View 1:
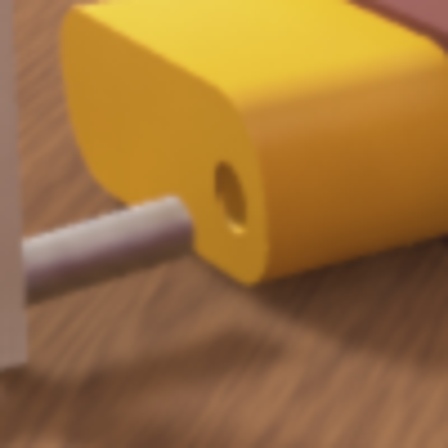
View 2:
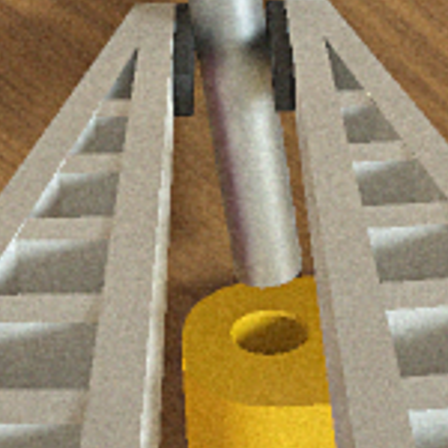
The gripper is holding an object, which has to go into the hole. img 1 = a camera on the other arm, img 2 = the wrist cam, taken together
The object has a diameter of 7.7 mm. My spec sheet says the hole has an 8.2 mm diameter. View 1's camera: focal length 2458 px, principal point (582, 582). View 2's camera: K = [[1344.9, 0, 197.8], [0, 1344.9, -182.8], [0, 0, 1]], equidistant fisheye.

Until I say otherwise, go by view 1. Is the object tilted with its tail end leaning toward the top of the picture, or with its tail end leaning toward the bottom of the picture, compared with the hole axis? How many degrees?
3 degrees down
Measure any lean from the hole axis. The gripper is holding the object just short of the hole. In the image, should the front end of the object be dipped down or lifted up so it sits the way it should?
down
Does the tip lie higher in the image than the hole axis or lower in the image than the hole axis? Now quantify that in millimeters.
2.1 mm lower
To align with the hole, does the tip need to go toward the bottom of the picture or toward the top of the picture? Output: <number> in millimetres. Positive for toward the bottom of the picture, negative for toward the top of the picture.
-2.1
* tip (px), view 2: (268, 269)
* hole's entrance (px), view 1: (230, 196)
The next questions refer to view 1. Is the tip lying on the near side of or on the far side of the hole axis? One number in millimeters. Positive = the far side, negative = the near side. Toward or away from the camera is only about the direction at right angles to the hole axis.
0.9
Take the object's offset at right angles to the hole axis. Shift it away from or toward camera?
Toward
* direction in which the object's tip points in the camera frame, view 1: [0.77, -0.34, 0.53]
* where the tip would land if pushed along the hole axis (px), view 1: (232, 213)
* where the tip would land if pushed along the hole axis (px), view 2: (269, 320)
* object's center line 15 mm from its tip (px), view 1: (73, 259)
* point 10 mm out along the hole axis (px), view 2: (268, 259)
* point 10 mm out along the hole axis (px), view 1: (157, 214)
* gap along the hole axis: 7.3 mm
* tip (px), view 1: (179, 226)
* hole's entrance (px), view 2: (270, 331)
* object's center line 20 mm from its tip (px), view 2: (243, 114)
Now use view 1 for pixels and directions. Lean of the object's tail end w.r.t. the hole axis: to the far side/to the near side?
near side
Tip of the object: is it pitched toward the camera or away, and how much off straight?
Away, 6°
